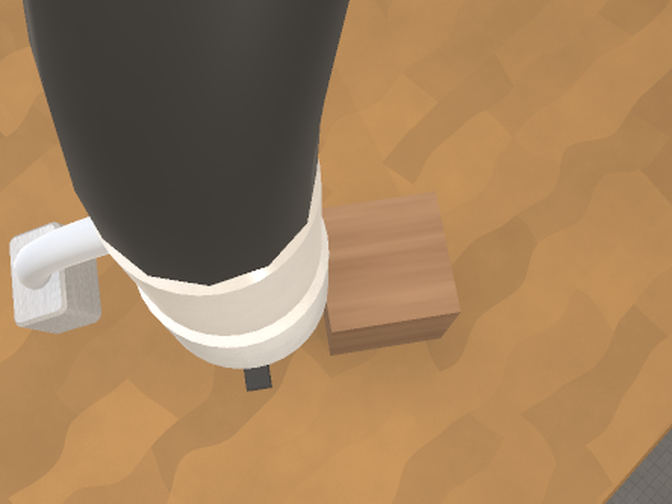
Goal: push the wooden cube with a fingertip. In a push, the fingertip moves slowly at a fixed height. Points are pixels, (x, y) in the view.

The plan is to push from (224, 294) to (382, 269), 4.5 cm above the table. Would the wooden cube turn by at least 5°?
No
